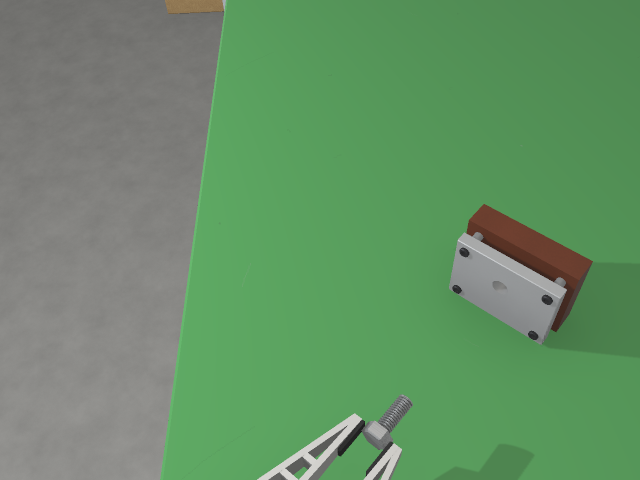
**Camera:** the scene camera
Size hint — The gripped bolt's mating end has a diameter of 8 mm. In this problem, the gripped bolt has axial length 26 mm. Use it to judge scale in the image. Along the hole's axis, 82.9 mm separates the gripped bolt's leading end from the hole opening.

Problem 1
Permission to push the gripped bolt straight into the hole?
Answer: Yes. It's lined up and straight, so push it straight in.
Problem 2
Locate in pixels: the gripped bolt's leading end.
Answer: [406, 400]
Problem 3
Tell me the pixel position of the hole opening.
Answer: [500, 287]
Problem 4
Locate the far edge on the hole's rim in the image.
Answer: [496, 291]
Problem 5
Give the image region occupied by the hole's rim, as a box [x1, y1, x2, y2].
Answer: [492, 280, 507, 294]
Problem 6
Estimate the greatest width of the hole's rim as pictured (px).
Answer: 18
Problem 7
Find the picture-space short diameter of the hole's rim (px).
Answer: 10
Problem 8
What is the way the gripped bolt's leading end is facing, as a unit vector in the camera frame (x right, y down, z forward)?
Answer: [0.65, -0.61, 0.45]
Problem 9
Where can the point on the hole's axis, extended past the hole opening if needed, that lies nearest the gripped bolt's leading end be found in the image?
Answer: [407, 400]
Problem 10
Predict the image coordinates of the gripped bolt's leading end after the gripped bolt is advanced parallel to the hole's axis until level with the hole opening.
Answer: [499, 286]
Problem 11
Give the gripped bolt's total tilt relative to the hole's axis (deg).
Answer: 0
